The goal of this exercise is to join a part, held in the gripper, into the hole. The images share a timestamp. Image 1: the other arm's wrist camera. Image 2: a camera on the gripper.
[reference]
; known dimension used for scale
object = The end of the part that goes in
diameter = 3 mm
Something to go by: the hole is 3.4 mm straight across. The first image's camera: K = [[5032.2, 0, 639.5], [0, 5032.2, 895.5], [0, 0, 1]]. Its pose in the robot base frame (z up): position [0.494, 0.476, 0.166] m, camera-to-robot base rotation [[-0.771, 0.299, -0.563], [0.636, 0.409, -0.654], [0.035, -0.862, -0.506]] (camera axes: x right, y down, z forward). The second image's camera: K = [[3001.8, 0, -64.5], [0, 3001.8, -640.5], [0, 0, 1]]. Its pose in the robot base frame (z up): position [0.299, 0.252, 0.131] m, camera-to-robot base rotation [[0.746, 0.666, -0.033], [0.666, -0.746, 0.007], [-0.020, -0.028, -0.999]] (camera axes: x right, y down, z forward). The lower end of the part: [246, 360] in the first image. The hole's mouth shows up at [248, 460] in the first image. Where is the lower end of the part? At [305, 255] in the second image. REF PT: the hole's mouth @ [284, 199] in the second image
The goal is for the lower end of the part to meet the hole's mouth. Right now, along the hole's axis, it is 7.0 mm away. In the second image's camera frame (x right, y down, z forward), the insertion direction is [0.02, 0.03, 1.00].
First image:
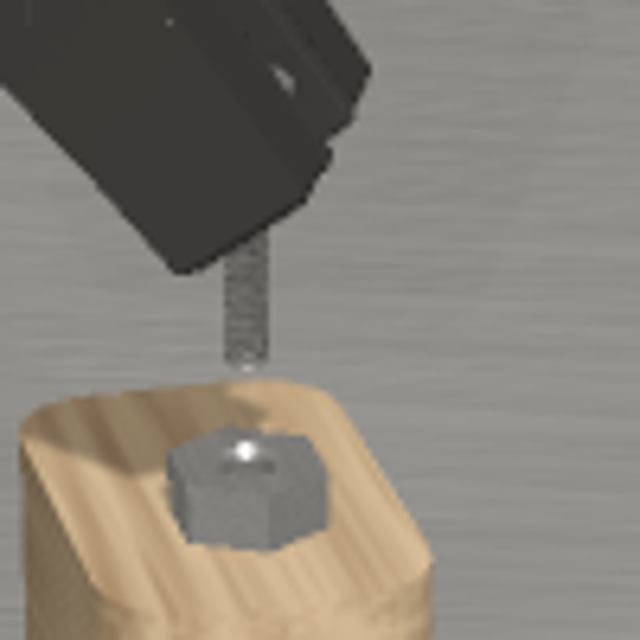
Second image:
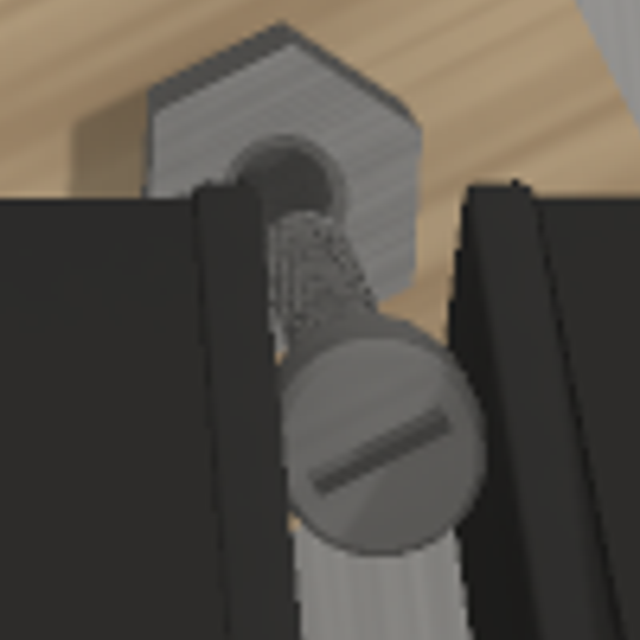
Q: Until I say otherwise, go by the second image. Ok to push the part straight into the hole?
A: Yes. It's lined up and straight, so slide it straight in.
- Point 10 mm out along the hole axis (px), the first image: [247, 316]
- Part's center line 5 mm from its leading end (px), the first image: [246, 287]
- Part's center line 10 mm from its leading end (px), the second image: [340, 348]
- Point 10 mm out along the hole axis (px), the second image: [314, 279]
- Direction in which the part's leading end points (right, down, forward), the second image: [0.02, 0.03, 1.00]
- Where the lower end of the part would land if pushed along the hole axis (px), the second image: [284, 200]
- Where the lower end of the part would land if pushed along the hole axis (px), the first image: [247, 460]
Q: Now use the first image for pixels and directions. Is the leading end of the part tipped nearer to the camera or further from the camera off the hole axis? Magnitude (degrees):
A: 0°
